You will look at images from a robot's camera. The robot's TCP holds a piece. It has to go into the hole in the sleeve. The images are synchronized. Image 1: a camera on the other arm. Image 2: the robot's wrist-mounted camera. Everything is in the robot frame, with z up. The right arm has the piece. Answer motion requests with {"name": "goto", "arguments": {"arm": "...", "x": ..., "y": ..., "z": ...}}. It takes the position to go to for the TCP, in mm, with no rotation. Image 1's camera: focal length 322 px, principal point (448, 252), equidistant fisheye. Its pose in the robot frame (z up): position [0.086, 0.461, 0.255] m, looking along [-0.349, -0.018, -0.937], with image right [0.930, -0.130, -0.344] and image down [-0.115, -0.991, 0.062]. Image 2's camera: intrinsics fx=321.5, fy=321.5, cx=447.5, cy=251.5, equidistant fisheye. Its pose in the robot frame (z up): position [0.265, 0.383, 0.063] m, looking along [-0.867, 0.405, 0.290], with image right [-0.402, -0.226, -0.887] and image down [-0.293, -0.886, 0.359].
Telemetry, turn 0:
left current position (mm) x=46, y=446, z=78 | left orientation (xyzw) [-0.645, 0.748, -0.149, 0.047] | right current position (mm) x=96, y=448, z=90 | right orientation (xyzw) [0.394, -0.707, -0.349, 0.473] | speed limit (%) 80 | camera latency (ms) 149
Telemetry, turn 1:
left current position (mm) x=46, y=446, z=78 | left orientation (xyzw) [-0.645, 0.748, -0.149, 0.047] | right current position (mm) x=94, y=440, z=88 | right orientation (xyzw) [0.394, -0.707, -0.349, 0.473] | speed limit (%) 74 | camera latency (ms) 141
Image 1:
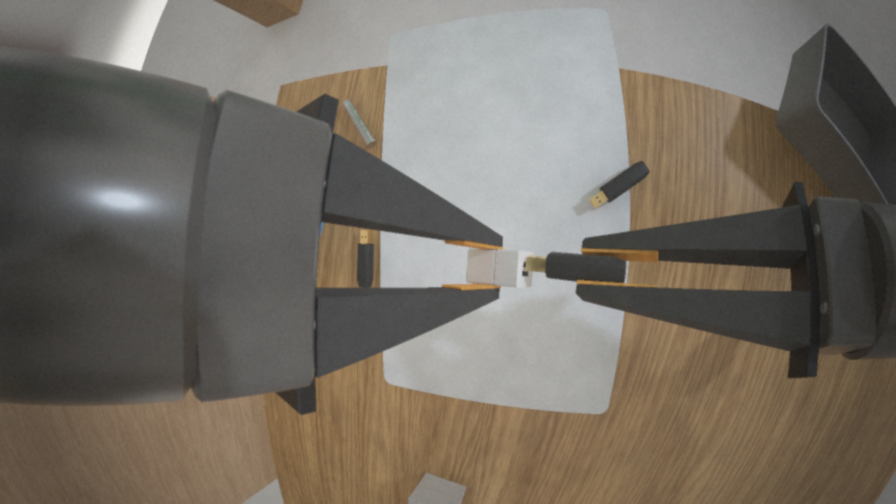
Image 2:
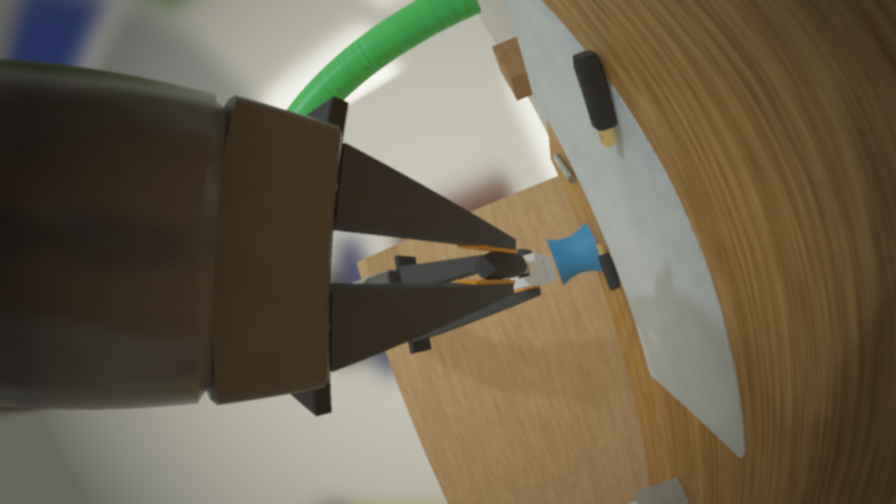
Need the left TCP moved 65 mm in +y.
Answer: {"name": "goto", "arguments": {"arm": "left", "x": 46, "y": 511, "z": 78}}
